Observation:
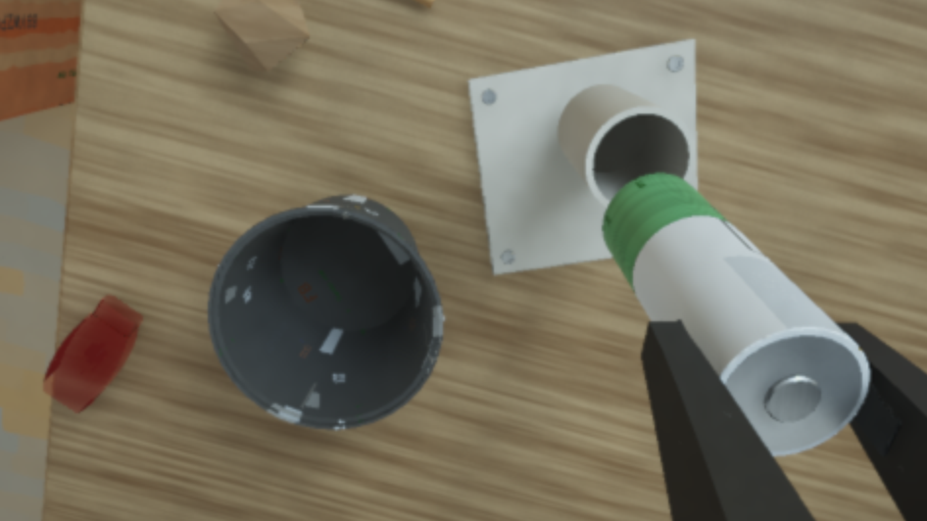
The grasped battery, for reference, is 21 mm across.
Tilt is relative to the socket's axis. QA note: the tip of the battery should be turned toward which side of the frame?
Right

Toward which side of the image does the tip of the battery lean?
Left

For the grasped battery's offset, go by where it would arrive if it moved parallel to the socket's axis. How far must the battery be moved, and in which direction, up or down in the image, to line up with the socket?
9.1 mm up

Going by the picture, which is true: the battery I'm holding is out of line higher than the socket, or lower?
lower

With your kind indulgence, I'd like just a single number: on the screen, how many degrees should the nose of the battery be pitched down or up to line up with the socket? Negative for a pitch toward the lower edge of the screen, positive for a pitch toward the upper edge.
-6°

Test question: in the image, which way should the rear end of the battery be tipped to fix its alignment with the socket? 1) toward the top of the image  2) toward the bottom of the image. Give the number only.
1

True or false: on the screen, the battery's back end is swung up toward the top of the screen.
False
